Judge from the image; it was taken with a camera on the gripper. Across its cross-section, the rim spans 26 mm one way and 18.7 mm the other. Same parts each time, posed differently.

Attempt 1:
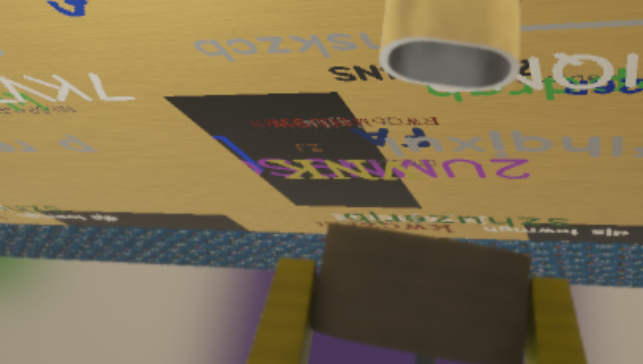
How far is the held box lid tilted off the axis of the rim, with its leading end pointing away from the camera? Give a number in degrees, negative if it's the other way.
-11
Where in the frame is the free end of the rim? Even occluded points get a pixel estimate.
(448, 65)
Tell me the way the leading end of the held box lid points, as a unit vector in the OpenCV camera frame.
[0.16, -0.93, 0.34]

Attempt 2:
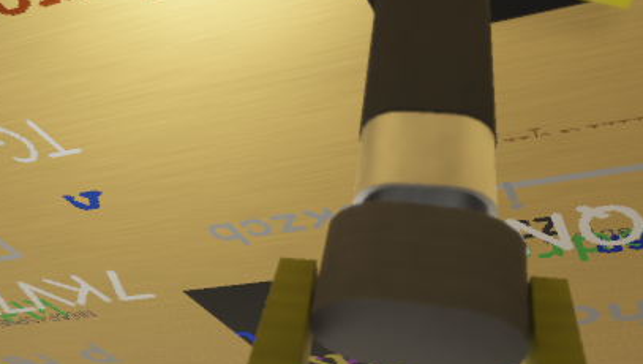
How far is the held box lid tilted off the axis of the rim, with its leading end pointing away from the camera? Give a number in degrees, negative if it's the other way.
0
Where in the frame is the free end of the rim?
(424, 212)
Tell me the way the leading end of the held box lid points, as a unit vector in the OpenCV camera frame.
[0.11, -0.69, 0.72]

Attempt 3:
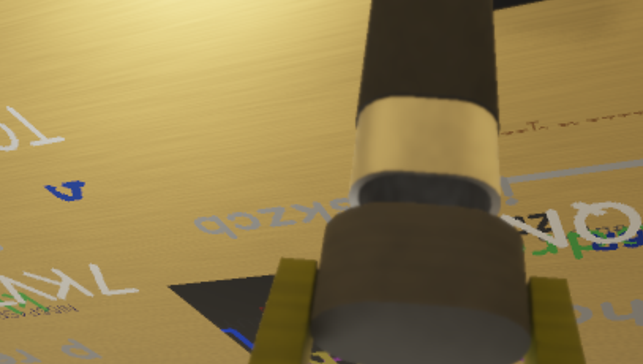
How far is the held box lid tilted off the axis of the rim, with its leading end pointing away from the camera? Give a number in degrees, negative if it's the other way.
0
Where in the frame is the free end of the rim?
(424, 202)
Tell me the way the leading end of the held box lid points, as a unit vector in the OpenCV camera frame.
[0.06, -0.69, 0.72]

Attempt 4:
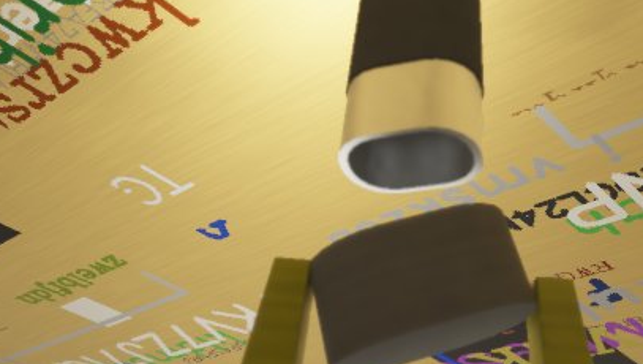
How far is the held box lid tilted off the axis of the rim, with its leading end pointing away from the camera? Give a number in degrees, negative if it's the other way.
-11
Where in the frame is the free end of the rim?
(410, 162)
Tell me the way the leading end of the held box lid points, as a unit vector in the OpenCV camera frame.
[-0.27, -0.79, 0.56]

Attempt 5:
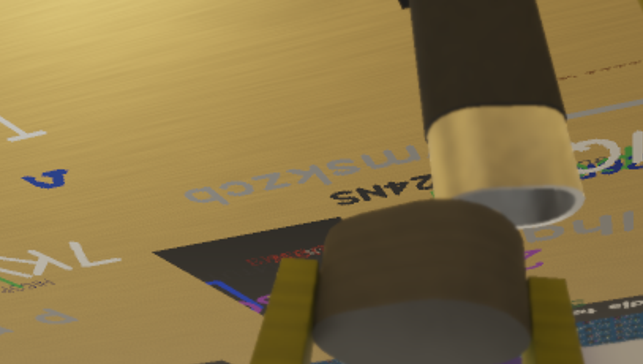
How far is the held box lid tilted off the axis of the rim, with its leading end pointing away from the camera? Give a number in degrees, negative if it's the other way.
9
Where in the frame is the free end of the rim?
(510, 209)
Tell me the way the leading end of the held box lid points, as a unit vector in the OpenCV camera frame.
[0.06, -0.69, 0.72]

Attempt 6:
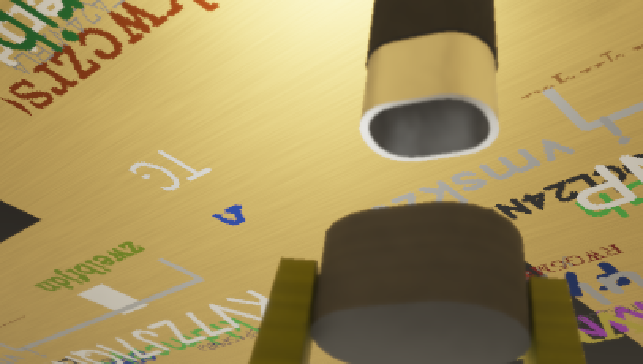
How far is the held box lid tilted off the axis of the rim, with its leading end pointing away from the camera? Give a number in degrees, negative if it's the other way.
0
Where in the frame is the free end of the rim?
(428, 129)
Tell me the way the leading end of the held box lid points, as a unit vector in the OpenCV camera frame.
[0.07, -0.69, 0.72]

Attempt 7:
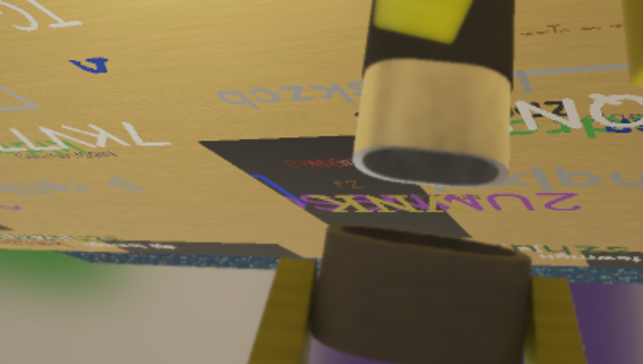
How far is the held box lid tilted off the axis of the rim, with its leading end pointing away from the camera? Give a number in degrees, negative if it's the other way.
-18
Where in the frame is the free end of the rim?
(430, 168)
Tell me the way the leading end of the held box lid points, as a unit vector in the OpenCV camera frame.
[0.14, -0.97, 0.21]

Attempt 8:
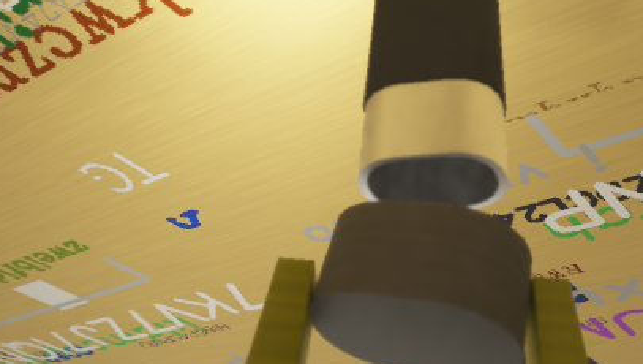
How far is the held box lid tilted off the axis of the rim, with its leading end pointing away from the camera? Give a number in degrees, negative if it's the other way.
3
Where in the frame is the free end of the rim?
(432, 184)
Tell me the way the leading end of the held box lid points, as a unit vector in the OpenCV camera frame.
[0.23, -0.66, 0.71]
